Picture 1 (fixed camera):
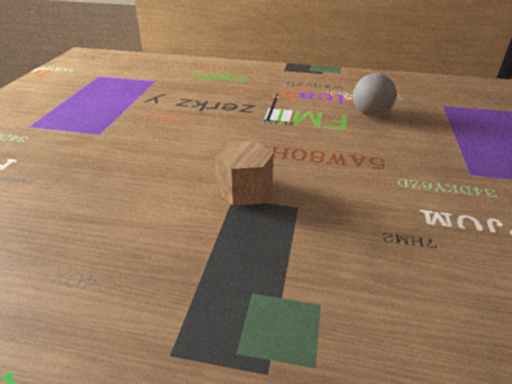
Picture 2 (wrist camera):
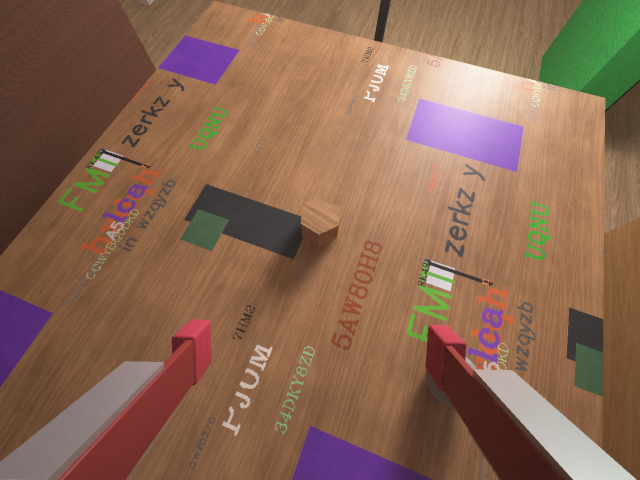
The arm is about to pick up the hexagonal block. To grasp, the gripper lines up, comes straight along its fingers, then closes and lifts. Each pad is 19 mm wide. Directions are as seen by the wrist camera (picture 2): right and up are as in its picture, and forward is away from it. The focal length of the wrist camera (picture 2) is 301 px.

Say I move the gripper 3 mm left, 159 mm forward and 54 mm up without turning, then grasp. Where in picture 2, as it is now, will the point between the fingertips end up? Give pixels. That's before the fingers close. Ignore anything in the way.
[316, 234]

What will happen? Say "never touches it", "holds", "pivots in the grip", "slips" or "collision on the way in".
holds

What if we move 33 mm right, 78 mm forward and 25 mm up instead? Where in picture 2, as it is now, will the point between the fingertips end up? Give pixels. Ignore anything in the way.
[365, 272]

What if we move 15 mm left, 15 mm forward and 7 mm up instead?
[289, 320]
